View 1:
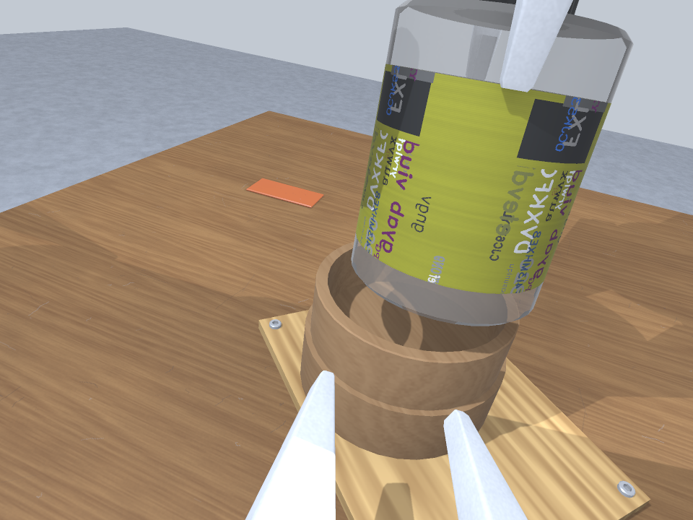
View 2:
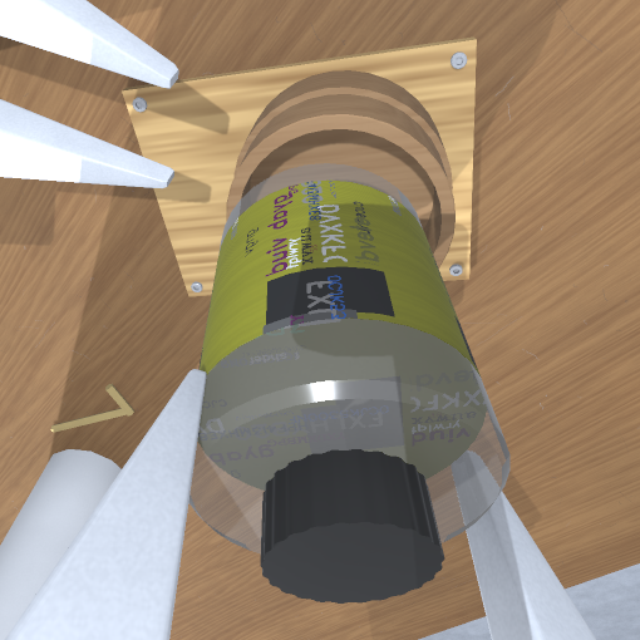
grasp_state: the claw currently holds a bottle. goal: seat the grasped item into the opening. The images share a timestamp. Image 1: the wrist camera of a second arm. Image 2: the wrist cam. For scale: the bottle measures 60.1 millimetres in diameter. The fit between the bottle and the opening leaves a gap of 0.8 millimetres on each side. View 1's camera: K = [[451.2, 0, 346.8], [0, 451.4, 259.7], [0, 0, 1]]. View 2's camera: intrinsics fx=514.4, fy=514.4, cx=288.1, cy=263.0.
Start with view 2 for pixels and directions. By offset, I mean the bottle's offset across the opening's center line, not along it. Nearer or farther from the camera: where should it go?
nearer
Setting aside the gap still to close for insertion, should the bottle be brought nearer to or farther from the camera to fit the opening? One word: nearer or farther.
nearer
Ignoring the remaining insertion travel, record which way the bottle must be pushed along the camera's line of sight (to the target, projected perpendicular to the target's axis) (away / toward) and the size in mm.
Toward, 4.9 mm
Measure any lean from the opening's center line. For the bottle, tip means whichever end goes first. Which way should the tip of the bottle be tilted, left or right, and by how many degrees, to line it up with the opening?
Right, 7.2 degrees
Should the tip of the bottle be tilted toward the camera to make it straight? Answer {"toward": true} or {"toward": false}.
{"toward": false}
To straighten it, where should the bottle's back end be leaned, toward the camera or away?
It should be leaned toward the camera.
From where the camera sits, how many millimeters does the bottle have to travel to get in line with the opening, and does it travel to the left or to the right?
4.2 mm, to the right
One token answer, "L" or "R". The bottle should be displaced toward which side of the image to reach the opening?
R
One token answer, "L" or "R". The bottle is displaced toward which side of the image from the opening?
L
